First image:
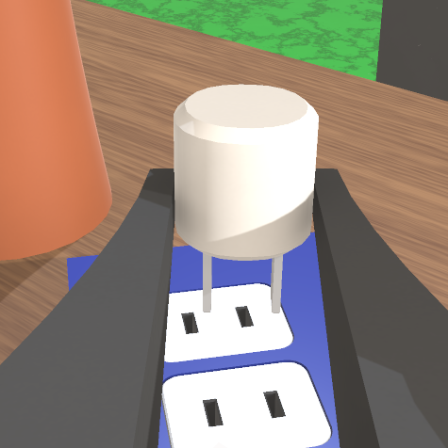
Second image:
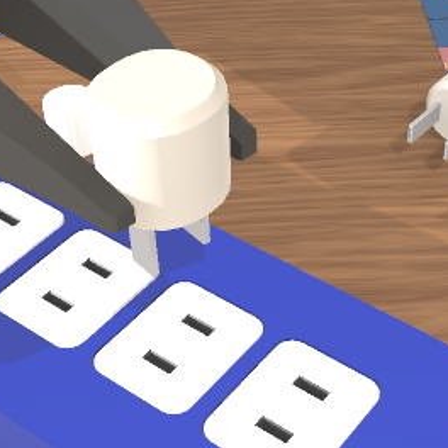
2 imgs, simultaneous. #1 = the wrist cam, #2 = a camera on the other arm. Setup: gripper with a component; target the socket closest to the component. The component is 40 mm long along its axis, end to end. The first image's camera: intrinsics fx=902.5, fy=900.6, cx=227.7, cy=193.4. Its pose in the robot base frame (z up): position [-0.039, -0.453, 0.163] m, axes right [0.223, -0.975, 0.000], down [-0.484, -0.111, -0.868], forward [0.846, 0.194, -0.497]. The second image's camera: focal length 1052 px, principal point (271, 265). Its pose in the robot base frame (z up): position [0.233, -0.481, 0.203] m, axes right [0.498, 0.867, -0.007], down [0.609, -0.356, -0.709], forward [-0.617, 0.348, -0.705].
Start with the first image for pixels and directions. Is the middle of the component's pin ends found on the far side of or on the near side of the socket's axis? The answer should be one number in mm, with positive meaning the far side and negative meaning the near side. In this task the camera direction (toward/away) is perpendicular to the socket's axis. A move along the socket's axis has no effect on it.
-0.3
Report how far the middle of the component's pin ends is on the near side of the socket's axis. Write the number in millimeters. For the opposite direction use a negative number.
0.3
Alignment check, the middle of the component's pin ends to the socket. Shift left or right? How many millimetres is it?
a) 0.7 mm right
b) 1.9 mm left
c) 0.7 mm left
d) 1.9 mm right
a
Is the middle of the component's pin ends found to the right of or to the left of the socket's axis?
Left
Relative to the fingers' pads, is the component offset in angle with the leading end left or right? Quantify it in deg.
Left, 1°
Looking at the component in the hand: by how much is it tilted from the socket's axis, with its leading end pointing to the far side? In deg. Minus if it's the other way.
-1
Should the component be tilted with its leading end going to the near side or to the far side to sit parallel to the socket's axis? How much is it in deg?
Far side, 1°
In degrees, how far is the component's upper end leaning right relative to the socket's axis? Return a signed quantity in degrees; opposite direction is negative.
1
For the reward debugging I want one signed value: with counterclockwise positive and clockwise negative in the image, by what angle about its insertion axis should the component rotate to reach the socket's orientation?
11°
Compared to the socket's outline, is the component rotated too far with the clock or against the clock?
with
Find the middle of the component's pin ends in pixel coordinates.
(241, 304)
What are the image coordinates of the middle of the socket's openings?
(243, 408)
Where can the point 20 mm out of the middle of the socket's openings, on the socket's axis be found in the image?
(244, 329)
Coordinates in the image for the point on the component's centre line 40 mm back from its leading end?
(246, 106)
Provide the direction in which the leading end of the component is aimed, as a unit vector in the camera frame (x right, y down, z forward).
[-0.01, 0.88, 0.47]
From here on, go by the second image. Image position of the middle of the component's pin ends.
(172, 251)
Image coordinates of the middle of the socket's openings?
(179, 343)
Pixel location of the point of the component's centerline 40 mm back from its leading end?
(155, 85)
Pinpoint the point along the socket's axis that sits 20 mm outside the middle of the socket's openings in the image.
(172, 276)
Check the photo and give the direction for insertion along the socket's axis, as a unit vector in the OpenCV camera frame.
[0.01, 0.71, 0.71]
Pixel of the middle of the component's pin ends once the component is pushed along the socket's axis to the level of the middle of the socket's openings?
(181, 340)
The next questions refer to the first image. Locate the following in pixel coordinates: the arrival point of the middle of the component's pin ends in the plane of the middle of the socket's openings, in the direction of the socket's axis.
(240, 409)
